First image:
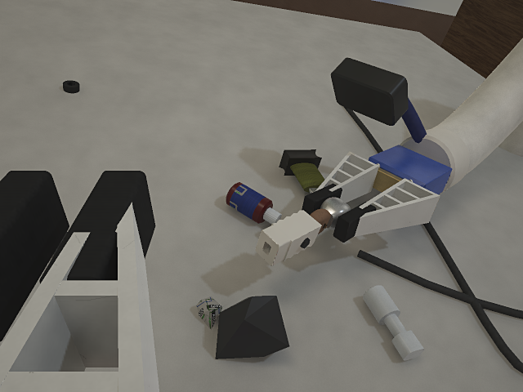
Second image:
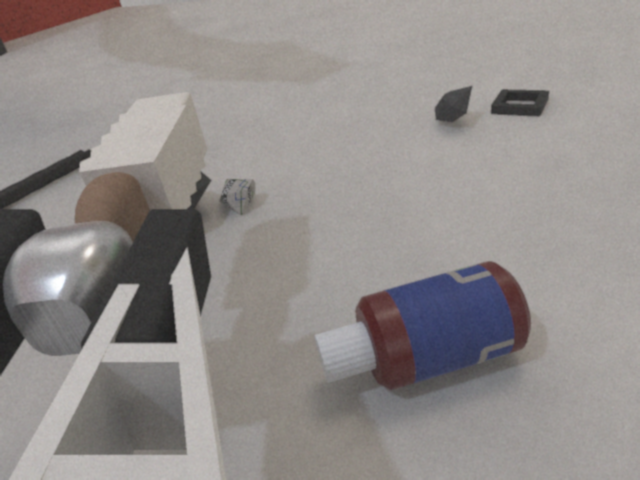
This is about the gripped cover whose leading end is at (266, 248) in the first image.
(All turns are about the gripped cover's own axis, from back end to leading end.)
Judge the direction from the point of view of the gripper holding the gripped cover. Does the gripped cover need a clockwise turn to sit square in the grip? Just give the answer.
Yes

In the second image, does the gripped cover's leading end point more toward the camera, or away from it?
Away

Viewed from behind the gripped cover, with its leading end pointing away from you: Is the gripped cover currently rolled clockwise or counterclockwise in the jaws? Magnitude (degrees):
Counterclockwise, 8°
